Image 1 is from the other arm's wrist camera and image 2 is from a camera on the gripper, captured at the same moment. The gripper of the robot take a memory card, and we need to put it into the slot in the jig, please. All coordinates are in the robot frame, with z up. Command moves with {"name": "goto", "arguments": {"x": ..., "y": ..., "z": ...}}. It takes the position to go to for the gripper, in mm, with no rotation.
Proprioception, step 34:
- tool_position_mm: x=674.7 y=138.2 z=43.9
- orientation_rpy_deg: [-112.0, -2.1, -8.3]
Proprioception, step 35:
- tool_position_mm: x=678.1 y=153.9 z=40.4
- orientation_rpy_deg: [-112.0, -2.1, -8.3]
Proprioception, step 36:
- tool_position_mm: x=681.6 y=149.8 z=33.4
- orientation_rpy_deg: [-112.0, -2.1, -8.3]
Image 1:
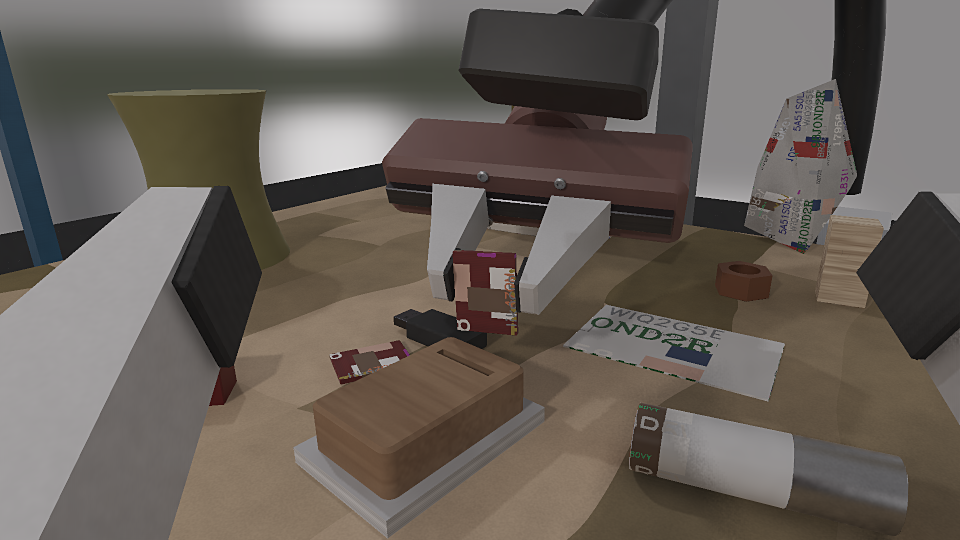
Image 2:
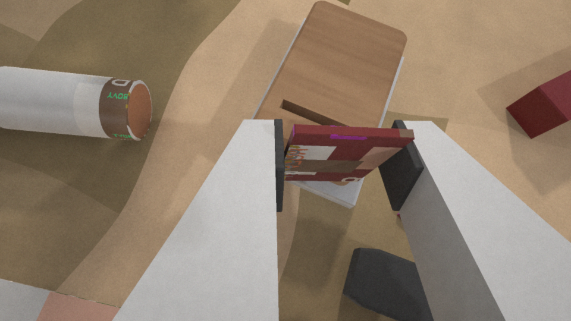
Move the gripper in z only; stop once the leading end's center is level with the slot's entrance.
{"name": "goto", "arguments": {"x": 681.6, "y": 149.8, "z": 31.2}}

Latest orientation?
[-112.0, -2.1, -8.3]
